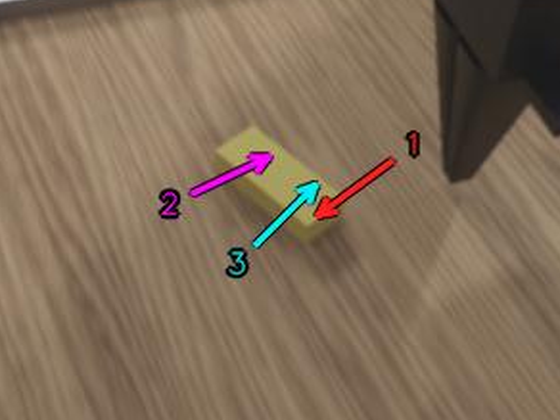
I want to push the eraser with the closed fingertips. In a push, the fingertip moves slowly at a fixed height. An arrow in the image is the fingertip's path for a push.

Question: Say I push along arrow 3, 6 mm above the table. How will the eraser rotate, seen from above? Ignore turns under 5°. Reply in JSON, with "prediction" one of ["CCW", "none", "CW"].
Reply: {"prediction": "CCW"}
